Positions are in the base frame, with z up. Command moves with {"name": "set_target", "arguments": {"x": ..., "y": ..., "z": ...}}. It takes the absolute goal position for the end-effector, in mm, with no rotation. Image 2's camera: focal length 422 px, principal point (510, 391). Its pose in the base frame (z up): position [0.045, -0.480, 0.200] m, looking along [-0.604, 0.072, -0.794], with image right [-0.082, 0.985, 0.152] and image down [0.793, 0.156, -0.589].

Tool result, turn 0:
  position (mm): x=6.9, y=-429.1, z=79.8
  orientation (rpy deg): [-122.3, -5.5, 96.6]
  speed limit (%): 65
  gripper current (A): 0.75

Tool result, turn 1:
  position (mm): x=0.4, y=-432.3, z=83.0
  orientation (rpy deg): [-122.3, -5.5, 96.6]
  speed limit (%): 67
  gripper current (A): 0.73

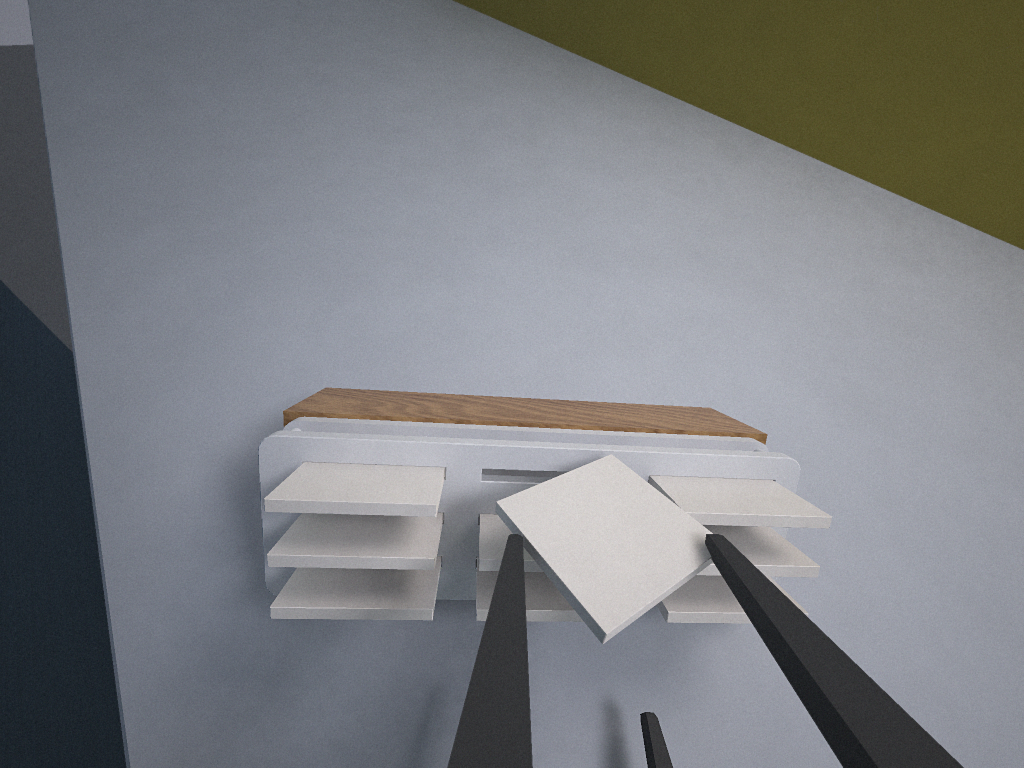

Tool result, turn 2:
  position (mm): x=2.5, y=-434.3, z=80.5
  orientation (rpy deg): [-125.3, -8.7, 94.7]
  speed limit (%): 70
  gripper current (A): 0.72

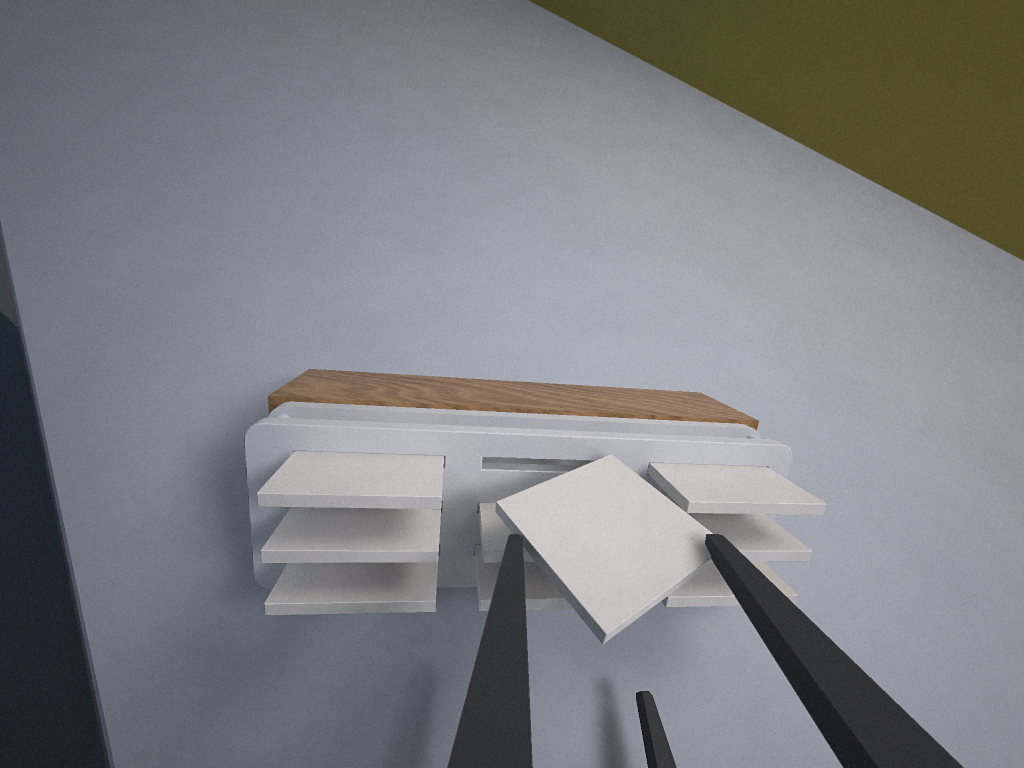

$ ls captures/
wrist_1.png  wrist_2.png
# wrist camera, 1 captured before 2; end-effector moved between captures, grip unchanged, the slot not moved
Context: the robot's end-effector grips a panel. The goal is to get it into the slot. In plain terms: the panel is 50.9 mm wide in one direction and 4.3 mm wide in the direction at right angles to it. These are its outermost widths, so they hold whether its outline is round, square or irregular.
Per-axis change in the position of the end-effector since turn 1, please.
x=2.1, y=-2.0, z=-2.5

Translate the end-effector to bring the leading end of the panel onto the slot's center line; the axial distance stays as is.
{"name": "set_target", "arguments": {"x": 3.3, "y": -433.6, "z": 79.5}}
